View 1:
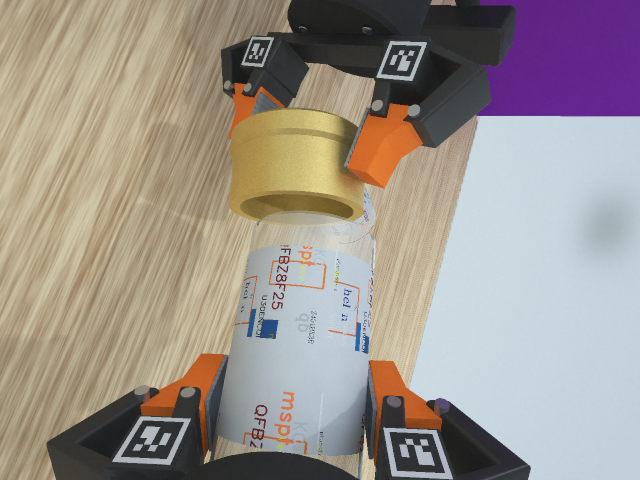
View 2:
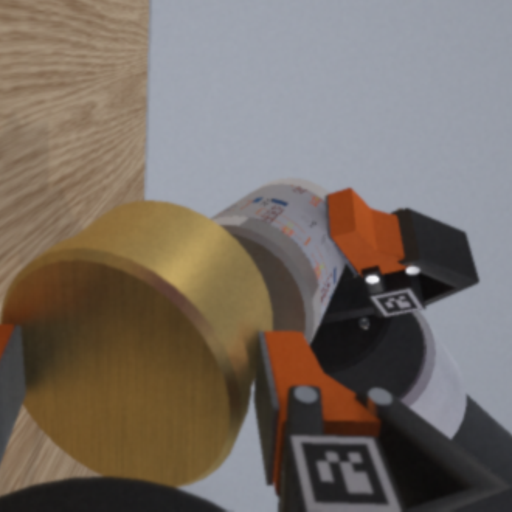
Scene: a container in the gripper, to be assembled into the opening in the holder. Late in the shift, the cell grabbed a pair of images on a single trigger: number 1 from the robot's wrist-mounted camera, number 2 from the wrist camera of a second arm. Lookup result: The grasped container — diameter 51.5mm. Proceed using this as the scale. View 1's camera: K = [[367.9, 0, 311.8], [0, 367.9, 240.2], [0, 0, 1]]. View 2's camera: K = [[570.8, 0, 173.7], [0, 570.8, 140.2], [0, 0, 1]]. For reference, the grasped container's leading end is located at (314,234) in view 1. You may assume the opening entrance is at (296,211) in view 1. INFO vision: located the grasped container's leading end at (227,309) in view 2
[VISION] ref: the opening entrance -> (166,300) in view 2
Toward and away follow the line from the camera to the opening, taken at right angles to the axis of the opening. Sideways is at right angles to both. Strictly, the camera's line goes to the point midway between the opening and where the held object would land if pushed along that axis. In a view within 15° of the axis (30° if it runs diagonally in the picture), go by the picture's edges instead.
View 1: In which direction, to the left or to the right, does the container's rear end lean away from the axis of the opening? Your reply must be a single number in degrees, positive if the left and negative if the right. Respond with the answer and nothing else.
5

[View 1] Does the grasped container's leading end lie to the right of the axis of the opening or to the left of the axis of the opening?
Right

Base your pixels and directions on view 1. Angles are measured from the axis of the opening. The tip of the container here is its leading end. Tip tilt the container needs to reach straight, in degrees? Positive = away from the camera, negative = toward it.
-10°

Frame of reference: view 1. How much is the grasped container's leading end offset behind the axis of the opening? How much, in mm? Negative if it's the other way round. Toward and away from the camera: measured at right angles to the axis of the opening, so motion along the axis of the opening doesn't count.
-13.6
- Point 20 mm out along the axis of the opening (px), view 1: (295,254)
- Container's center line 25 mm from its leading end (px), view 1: (307,292)
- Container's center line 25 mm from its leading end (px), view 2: (250,283)
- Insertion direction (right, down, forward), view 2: [-0.40, 0.28, -0.87]
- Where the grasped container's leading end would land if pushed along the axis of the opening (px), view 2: (212,335)
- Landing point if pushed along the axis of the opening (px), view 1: (315,204)
